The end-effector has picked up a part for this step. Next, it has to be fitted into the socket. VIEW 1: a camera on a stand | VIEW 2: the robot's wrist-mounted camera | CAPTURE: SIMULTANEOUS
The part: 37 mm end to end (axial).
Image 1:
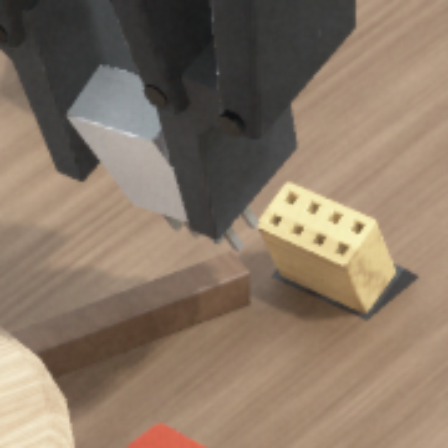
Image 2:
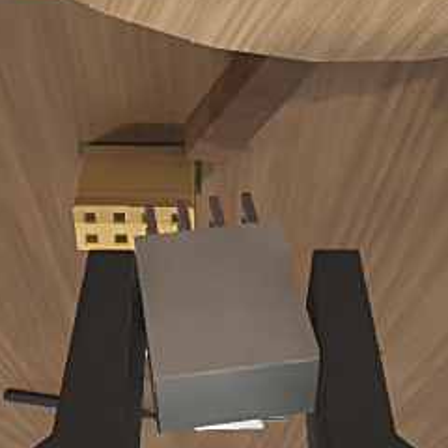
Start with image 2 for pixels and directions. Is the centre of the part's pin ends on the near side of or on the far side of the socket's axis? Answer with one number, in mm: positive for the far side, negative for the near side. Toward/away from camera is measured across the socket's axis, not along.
-13

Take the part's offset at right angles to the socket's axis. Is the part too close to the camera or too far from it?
Too close

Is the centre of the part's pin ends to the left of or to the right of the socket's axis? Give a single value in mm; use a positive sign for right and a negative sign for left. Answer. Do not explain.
10

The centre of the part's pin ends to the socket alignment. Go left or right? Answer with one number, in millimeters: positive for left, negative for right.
10

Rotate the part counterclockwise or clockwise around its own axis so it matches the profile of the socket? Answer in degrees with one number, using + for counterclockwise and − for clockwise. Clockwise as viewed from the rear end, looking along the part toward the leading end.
-1

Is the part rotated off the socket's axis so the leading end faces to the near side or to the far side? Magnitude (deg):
far side, 3 degrees

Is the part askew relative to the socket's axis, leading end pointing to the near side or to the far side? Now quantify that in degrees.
far side, 3 degrees

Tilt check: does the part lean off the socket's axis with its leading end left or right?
left
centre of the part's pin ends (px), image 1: (216,225)
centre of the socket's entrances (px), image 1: (315,223)
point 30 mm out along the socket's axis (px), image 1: (273,128)
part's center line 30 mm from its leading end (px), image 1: (143,126)
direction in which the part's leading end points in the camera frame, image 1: [0.49, 0.43, 0.76]
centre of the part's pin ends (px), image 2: (197,213)
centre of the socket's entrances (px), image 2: (134,229)
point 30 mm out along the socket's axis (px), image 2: (120,364)
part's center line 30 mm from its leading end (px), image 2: (229,356)
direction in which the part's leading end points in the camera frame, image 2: [-0.16, -0.66, 0.73]
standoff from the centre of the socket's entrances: 9 mm
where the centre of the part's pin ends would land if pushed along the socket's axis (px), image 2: (198,176)
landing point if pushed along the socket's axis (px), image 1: (229,253)

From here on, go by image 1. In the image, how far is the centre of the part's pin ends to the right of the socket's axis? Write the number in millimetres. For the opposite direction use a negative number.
-16
